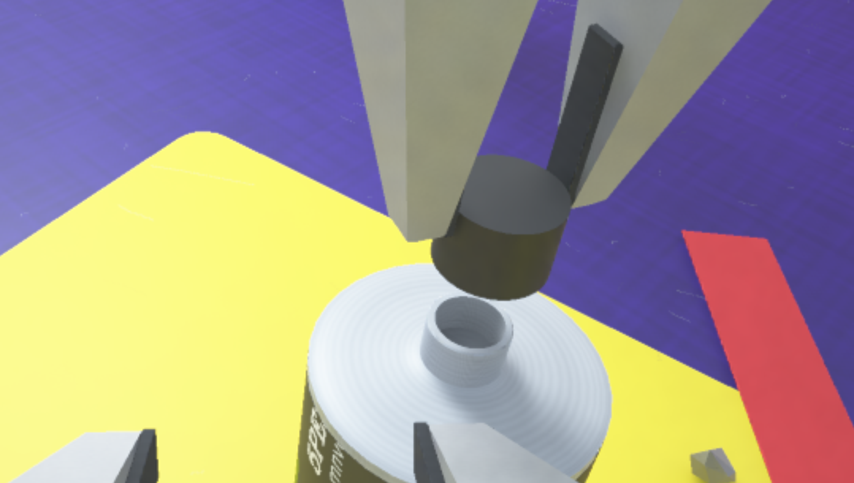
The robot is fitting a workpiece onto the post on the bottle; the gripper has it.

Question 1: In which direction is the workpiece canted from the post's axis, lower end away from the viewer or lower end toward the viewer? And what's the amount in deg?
0°
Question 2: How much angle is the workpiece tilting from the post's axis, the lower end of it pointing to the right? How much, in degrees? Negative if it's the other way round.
0
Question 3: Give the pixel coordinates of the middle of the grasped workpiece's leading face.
x=489, y=258
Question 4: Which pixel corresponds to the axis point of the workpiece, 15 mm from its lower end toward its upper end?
x=504, y=202
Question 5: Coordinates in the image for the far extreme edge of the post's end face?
x=477, y=293
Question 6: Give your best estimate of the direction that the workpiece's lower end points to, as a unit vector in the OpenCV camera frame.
[-0.06, 0.77, 0.64]
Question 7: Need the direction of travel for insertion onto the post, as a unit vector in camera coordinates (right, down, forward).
[-0.06, 0.77, 0.64]
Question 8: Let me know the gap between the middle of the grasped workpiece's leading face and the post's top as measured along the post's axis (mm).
18.6 mm
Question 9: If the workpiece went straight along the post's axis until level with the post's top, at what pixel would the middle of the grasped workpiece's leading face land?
x=472, y=321
